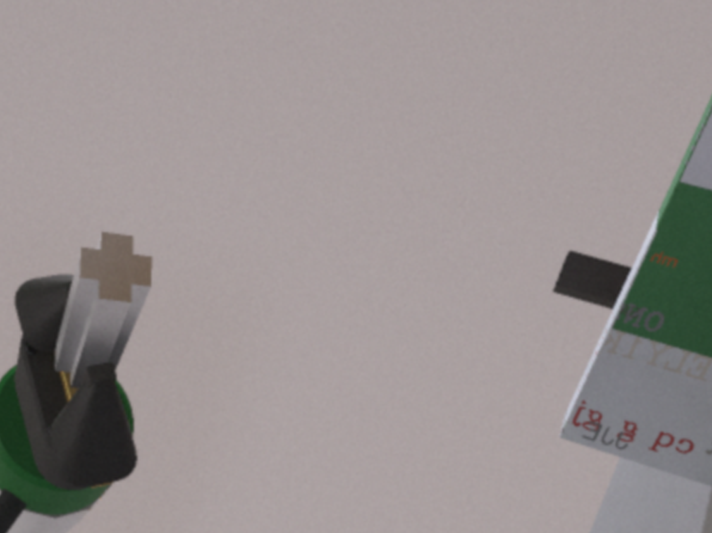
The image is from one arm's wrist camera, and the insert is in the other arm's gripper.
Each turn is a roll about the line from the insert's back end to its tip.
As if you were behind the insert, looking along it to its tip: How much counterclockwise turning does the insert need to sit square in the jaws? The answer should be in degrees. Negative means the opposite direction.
-17
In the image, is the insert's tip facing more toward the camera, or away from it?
Toward
